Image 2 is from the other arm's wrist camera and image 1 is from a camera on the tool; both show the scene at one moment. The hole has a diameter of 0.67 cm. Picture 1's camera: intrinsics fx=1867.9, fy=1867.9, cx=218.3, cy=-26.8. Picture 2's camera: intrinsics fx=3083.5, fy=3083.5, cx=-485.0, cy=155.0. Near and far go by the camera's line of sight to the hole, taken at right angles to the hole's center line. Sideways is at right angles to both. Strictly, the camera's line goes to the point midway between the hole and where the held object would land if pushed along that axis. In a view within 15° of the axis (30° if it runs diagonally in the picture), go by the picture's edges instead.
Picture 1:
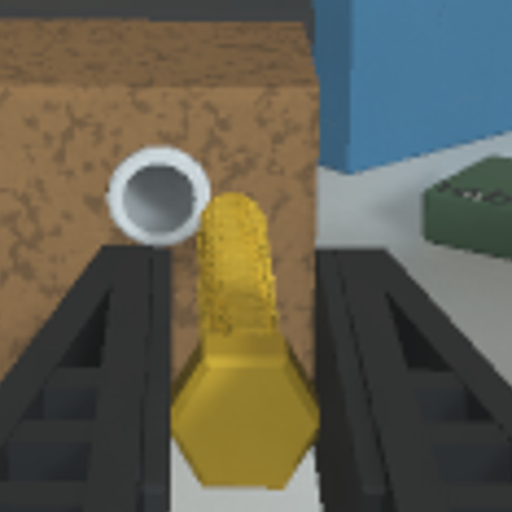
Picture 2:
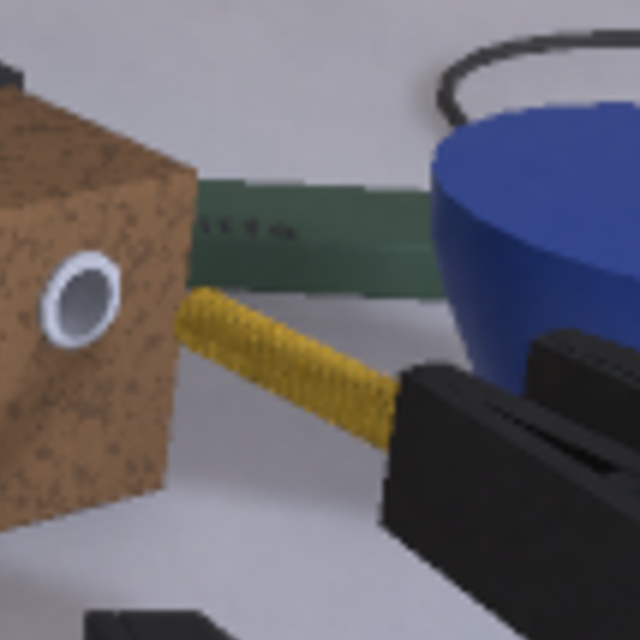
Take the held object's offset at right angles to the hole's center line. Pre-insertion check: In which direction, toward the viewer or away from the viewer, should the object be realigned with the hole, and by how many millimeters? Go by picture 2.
Toward the viewer, 5.4 mm
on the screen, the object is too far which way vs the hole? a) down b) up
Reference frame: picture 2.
b
